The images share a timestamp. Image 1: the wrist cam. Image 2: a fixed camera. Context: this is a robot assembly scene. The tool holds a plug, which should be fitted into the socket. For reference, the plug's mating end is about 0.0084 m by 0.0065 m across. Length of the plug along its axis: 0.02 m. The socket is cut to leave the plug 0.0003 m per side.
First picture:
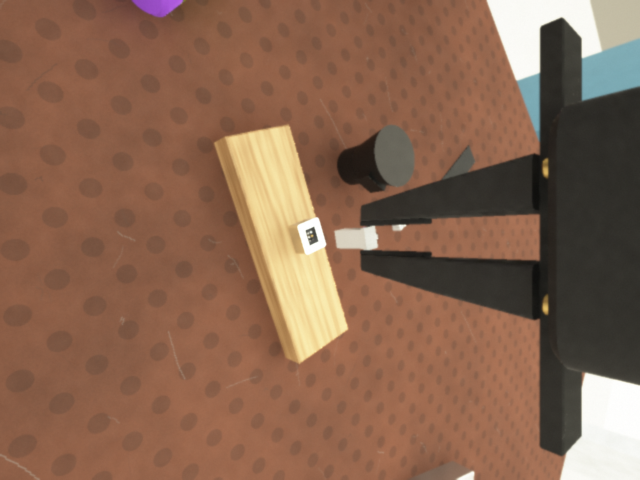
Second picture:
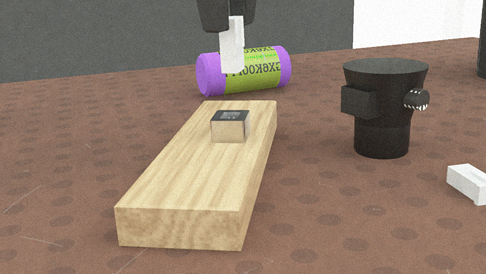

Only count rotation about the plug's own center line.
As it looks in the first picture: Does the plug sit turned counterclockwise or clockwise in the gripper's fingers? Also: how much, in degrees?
Counterclockwise, 11°
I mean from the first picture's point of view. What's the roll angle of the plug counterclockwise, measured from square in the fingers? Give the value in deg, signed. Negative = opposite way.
11
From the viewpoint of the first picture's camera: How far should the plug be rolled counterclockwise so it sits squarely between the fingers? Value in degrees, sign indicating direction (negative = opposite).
-11
